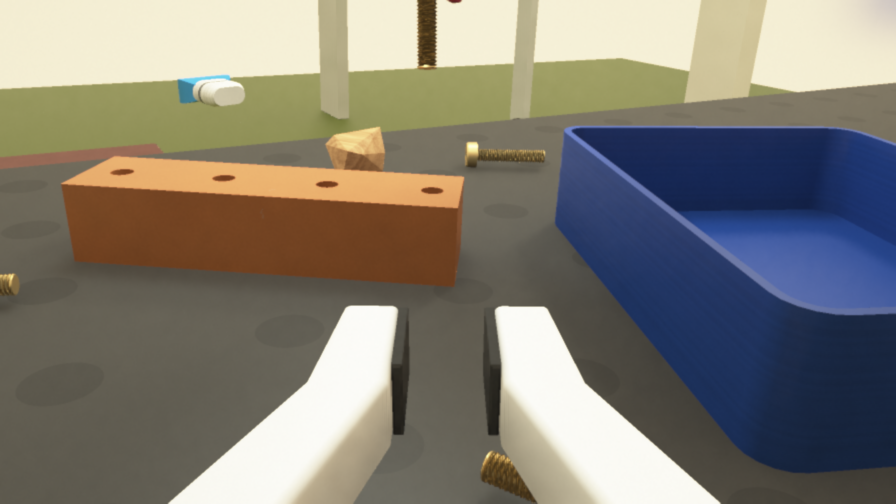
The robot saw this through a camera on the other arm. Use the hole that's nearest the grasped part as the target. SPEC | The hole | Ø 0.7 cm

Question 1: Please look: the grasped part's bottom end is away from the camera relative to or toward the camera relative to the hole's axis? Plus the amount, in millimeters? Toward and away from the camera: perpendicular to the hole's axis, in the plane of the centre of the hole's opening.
1 mm away
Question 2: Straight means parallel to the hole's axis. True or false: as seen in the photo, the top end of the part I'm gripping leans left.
True
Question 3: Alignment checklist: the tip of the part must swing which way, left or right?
left
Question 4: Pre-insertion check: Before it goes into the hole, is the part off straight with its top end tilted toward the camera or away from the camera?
Its top end is tilted 15° away from the camera.
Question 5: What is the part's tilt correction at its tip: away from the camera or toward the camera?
The tip needs 15° away from the camera.
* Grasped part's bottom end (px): (427, 68)
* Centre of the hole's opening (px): (432, 190)
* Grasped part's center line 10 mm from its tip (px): (427, 32)
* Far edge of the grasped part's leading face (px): (427, 69)
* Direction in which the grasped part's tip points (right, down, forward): [0.00, 0.99, 0.14]
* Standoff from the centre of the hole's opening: 36 mm
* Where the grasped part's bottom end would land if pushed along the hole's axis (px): (423, 189)
